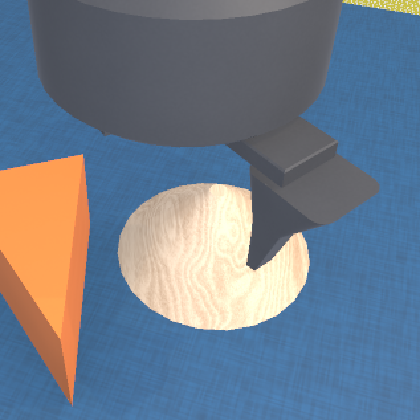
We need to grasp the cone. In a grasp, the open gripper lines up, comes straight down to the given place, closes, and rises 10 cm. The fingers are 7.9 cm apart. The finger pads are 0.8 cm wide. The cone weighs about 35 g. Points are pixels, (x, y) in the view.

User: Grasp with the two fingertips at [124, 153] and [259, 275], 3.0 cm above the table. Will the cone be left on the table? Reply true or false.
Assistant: true
